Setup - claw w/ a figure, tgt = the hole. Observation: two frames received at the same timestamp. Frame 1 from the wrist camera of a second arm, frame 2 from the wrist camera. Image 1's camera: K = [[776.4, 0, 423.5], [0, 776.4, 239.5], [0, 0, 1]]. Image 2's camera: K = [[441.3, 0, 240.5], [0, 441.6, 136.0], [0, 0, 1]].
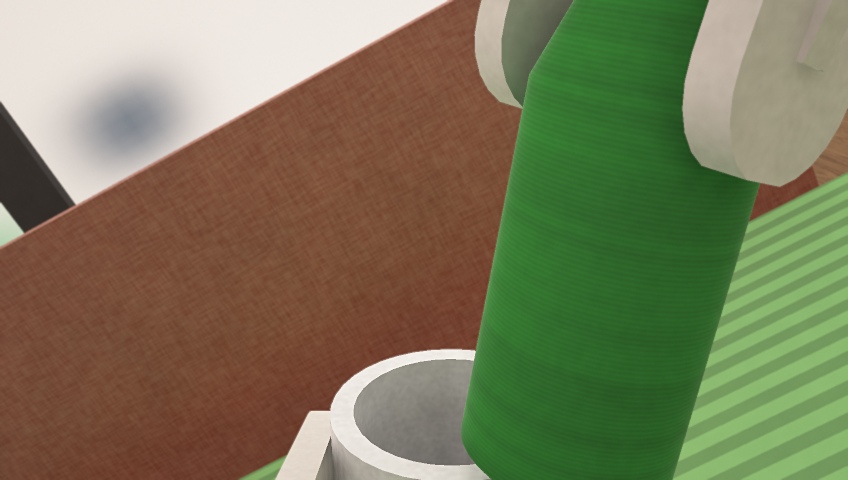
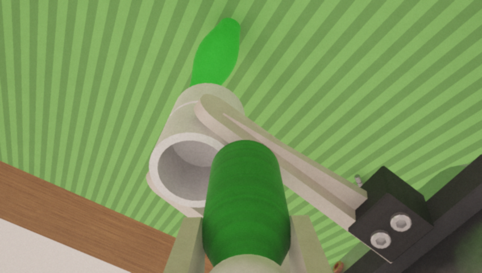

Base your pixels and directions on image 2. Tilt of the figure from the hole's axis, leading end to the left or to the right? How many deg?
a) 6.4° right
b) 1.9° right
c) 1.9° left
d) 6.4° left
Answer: c
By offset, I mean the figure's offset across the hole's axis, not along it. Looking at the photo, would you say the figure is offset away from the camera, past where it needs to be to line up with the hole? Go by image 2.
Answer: No
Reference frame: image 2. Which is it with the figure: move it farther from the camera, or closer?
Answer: Move it farther from the camera, 5.0 mm.
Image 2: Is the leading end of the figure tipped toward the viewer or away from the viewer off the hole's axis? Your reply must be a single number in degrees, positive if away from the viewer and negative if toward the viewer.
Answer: 9.8
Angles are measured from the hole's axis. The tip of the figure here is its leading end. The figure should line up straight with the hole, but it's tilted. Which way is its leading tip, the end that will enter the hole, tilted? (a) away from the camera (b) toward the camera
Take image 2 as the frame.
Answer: a
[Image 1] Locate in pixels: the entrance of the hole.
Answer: (451, 406)
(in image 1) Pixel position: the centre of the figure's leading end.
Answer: (563, 452)
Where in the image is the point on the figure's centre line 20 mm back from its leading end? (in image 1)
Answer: (611, 252)
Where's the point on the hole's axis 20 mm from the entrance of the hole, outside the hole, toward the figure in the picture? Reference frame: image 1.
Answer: (449, 232)
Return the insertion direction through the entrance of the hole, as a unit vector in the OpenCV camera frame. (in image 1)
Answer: [0.02, 0.94, 0.34]
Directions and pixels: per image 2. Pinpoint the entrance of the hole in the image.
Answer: (193, 171)
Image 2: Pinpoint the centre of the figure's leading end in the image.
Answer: (245, 171)
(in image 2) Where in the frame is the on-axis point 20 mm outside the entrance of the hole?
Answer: (180, 215)
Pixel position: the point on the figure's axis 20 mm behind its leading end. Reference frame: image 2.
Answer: (245, 205)
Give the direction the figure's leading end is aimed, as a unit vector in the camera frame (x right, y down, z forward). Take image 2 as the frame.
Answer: [0.00, -0.34, 0.94]
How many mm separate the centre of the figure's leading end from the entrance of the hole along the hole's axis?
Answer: 2.1 mm
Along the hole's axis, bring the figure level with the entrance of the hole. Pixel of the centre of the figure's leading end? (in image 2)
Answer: (245, 167)
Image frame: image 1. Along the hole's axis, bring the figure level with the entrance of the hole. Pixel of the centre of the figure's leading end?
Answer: (562, 471)
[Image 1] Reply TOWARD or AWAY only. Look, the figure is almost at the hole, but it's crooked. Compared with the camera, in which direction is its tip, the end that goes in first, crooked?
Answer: TOWARD
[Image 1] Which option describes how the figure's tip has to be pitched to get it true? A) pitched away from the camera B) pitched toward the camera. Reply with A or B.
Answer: A
